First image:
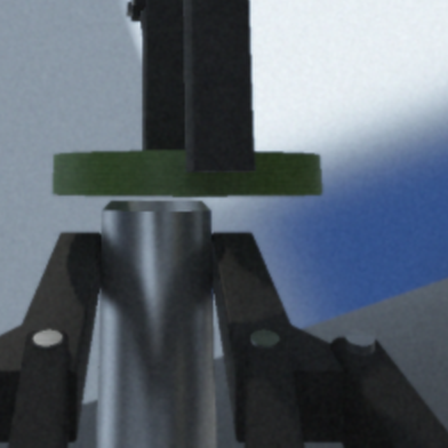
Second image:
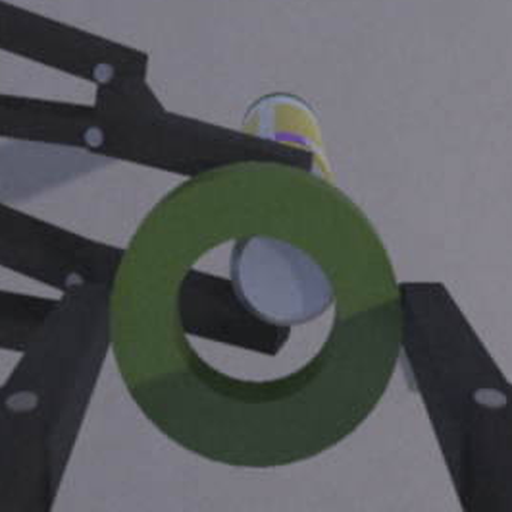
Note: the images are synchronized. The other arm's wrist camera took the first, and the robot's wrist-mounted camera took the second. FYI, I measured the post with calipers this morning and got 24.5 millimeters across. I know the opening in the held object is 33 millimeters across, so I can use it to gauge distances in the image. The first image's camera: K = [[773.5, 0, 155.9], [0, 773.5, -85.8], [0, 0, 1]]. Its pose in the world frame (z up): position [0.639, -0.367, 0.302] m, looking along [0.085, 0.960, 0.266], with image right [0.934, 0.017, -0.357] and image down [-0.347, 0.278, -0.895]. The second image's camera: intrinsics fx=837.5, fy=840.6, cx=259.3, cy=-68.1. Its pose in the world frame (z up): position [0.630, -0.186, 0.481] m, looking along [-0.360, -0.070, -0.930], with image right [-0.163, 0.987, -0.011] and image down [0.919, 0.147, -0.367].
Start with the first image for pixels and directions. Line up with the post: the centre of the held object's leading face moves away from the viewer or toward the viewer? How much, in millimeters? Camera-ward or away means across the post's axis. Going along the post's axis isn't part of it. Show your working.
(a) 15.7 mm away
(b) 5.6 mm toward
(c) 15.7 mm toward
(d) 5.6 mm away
The first image: leading end at [186, 194], post at [156, 200]
The second image: leading end at [256, 301], post at [287, 271]
Let g be the gap along the axis, d the offset away from the first image's camera, and s the offset to the right in the first image
s ≈ 6.7 mm
In the first image it looks 1.2 mm out along the axis: 1.0 g + 0.01 d = 1.2
In the second image it looks -6.8 mm across the axis (right is positive): 0.98 d - 0.2 s = -6.8
Solving: g = 1.3 mm, d = -5.6 mm
=> d
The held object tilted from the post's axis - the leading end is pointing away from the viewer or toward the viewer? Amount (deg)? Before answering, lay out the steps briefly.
If it were straight, the held object would be seen about 90° from end-on
It's seen about 89° from end-on
Its rear end leans 90 - 89 = 1° toward the viewer, so its leading end points away from the viewer
=> 1° away
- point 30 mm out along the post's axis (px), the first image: [156, 65]
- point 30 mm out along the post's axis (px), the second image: [290, 340]
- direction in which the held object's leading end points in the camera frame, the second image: [0.02, 0.01, 1.00]
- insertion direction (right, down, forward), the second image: [0.01, 0.01, 1.00]
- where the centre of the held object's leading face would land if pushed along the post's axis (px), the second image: [256, 299]
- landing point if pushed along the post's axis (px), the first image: [186, 200]
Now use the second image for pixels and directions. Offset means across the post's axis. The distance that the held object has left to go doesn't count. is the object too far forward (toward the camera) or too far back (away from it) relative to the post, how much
too far back, 5.8 mm
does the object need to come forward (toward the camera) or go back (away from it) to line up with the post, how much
forward, 5.8 mm
